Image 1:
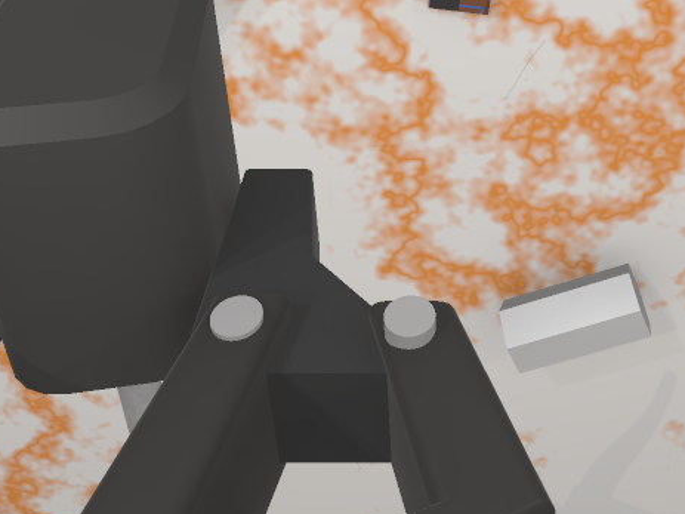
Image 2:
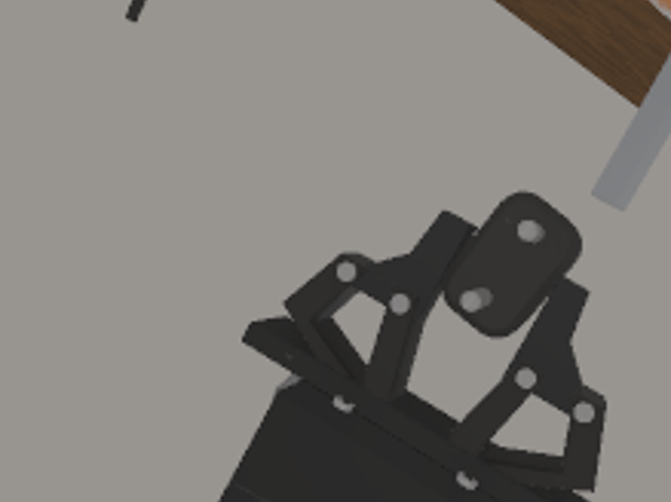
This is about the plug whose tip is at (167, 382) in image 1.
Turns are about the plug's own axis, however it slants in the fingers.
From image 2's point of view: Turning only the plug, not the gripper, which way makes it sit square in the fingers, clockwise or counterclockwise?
Counterclockwise

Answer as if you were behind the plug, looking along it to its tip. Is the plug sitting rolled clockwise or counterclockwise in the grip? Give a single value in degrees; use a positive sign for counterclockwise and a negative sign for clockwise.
9

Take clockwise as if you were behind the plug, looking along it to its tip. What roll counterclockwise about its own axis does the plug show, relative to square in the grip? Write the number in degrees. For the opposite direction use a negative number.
9

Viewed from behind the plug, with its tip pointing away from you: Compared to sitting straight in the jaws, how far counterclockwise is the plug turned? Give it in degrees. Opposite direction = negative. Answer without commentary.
9
